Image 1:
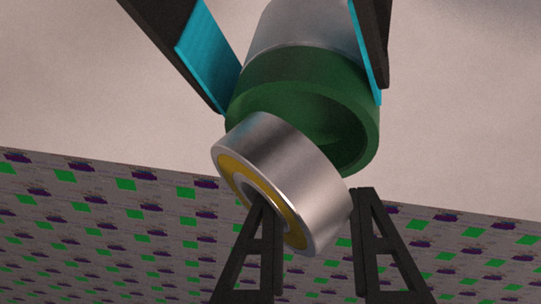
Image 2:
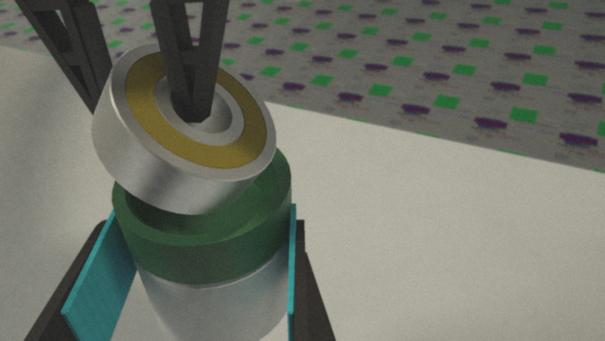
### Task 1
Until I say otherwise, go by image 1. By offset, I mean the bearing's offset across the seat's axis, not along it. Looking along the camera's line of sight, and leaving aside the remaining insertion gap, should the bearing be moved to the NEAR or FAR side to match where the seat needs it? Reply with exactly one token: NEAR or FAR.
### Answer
FAR
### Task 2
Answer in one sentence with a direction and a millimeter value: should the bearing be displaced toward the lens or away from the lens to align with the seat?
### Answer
It should be displaced 5 mm away from the lens.
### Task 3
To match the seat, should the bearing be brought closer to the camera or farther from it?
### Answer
Farther
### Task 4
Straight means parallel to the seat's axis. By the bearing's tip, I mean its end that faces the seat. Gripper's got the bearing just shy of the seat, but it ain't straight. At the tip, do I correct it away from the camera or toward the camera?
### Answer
Away
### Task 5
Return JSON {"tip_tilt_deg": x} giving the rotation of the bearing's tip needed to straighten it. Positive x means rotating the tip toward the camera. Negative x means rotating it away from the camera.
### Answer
{"tip_tilt_deg": -9}
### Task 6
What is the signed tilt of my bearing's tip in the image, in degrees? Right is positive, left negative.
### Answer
33°
